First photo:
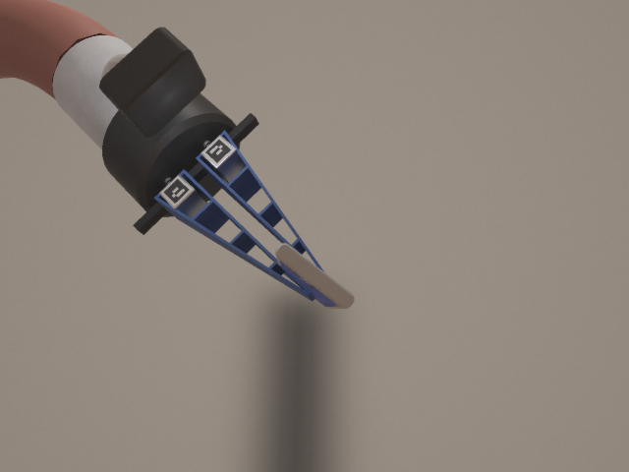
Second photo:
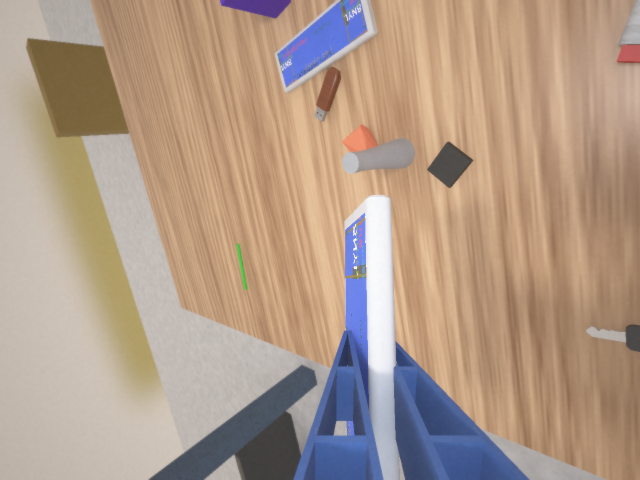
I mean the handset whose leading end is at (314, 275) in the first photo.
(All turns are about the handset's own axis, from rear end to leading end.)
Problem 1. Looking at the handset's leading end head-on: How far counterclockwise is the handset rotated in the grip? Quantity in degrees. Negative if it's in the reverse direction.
7

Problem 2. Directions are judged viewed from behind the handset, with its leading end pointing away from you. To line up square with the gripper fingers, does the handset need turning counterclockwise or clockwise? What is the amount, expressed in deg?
counterclockwise, 7°

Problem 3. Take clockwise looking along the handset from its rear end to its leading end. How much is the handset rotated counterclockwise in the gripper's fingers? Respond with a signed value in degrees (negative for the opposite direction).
-7

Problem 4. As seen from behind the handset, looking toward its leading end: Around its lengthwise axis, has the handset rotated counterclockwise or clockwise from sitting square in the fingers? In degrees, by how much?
clockwise, 7°
